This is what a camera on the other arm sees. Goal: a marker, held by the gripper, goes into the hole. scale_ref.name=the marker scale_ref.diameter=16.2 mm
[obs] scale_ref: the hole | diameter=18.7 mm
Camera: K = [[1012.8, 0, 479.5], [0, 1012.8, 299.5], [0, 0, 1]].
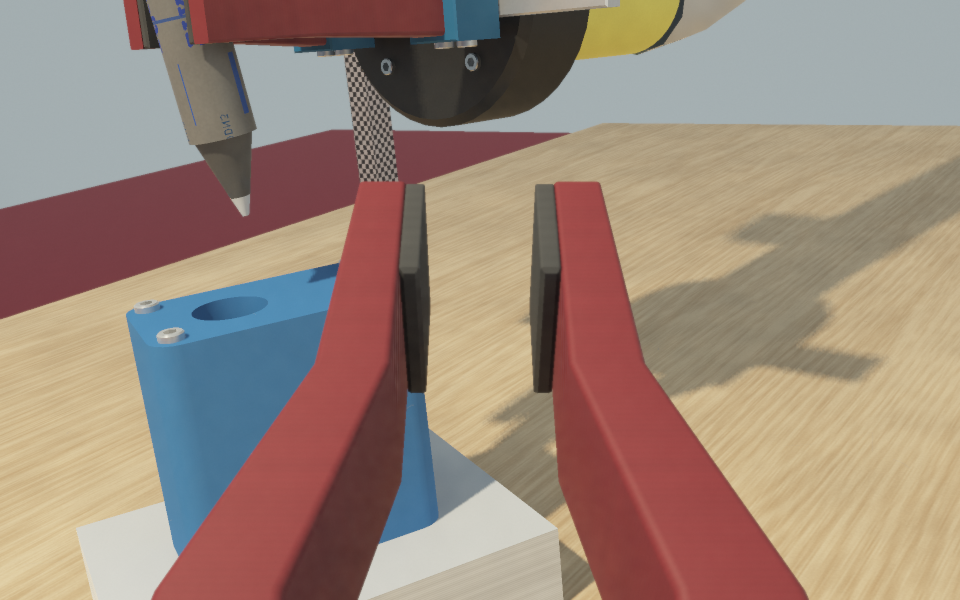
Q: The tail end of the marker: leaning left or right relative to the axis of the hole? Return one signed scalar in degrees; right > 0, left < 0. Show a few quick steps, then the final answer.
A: Lower end at (245, 215)
30 mm back along its center line: (210, 92)
If it were straight, that would be at (225, 89)
The difference has a component of 14.9 px left
At about 4.4 px/mm, that's 14.9 / 4.4 = 3.4 mm
Its tail end leans asin(3.4 / 30) = 7° that way, so its lower end points right
Answer: -7
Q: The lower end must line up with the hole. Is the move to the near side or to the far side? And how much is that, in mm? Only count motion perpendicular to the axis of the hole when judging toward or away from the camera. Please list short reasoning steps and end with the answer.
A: Lower end at (245, 215), hole at (230, 308)
Gap along the axis ≈ 22.2 mm
Pushed straight in, it lands at (260, 302)
Its miss has a component of 0.7 px to the far side
Scale that way ≈ 1.12 px/mm
Offset = 0.7 / 1.12 = 0.6 mm
Answer: 0.6 mm to the near side
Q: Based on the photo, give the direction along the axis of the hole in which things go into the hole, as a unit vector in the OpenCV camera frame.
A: [0.09, 0.95, 0.30]
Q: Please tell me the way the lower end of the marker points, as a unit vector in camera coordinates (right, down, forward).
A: [0.20, 0.93, 0.30]
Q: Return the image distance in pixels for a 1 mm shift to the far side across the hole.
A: 1.1
